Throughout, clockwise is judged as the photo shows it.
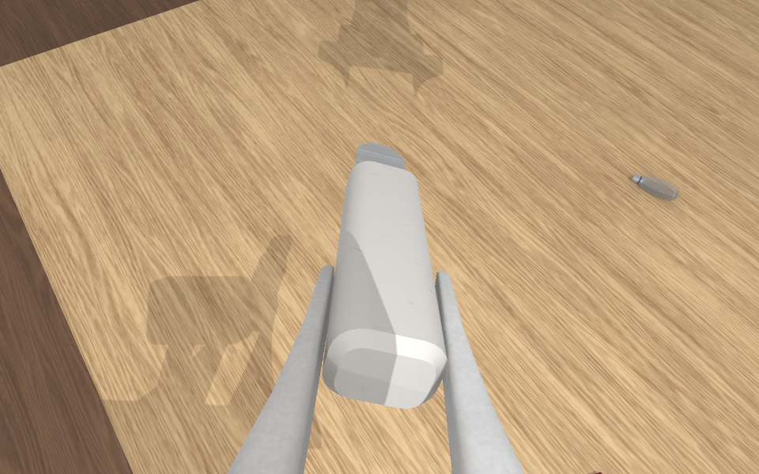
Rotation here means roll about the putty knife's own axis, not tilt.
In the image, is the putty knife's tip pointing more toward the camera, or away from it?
away
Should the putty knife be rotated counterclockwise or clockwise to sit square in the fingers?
counterclockwise
